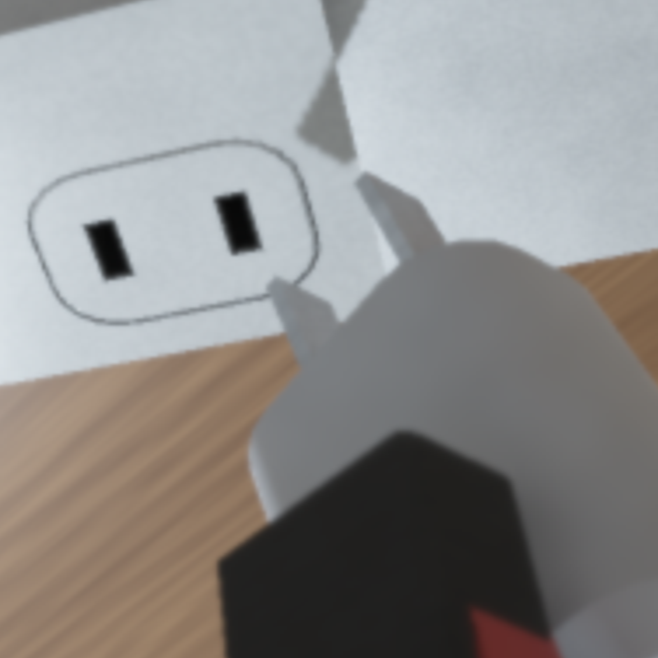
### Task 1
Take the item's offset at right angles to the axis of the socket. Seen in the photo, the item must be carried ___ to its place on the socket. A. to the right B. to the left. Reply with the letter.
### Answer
B
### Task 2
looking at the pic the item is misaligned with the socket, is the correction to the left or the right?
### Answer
to the left
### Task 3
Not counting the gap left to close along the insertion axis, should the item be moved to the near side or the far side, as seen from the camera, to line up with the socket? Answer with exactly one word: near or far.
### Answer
far
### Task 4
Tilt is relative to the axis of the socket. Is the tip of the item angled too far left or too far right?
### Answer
Too far left
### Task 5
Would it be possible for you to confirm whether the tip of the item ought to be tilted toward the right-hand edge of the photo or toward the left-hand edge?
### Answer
It ought to be tilted toward the right-hand edge.
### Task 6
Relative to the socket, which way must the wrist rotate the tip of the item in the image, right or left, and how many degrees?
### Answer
Right, 9 degrees
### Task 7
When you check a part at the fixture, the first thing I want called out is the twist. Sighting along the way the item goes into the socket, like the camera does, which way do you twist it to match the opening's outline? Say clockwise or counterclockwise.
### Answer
clockwise
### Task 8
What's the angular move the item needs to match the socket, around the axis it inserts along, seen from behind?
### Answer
39 degrees clockwise
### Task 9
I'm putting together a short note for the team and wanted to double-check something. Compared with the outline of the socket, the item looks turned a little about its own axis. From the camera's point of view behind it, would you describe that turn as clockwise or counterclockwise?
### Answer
Counterclockwise
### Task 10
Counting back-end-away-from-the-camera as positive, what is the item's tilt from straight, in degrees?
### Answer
-7 degrees
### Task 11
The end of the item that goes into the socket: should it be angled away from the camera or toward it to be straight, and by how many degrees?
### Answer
Toward the camera, 7°
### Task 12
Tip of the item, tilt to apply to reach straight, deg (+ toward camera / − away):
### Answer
7°
